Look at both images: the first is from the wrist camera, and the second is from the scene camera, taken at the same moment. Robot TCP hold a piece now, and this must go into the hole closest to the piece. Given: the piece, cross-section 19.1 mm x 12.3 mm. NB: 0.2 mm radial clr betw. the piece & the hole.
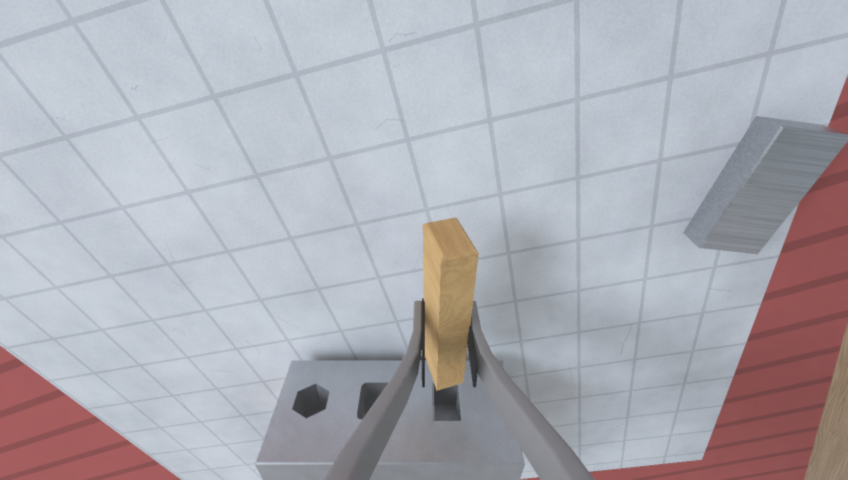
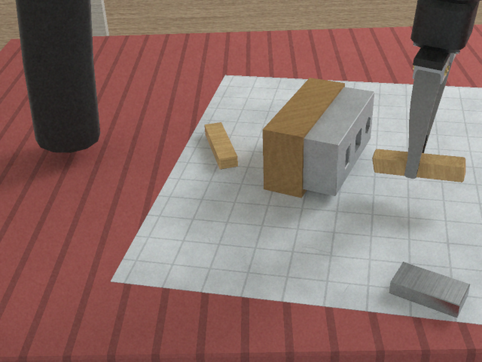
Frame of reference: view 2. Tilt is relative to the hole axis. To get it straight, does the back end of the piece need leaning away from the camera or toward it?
Away from the camera
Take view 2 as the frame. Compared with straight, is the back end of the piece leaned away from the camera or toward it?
Toward the camera
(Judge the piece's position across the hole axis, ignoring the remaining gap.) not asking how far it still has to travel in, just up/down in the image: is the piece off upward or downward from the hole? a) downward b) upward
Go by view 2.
b
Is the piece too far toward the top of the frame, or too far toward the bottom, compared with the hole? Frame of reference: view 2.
Too far toward the top
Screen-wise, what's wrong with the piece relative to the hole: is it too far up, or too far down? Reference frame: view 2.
It's too far up on the screen.
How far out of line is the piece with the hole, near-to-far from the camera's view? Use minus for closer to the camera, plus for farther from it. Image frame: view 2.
+2.3 mm
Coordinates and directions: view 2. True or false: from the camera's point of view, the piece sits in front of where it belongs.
False
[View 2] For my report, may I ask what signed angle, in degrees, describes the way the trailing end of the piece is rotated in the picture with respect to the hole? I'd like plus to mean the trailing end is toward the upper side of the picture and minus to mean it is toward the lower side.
+5°
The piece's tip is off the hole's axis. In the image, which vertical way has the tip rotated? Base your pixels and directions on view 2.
Down
